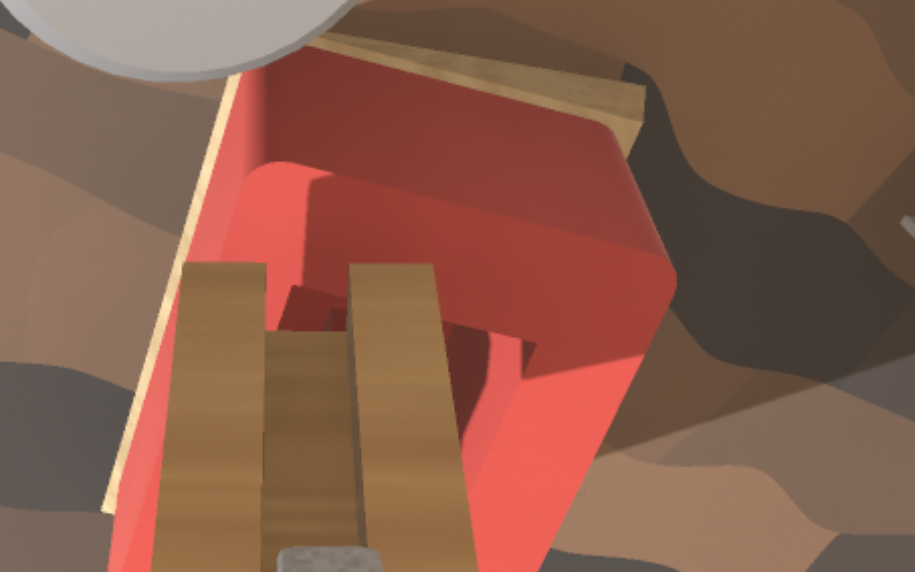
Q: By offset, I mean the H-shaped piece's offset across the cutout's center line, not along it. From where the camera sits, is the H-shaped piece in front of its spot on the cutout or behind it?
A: in front
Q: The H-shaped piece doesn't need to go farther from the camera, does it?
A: Yes, it does.
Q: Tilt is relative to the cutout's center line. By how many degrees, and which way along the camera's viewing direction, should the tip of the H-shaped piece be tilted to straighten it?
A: 2° away from the camera
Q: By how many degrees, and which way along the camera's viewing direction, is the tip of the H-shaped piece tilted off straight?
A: 2° toward the camera
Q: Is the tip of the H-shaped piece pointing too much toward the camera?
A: Yes
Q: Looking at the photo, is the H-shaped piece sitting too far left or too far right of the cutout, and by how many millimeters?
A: Too far left, 7 mm
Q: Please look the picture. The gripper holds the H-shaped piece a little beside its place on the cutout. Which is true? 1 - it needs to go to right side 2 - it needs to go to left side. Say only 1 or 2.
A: 1
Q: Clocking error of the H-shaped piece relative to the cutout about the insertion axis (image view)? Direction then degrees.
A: CCW 15 deg
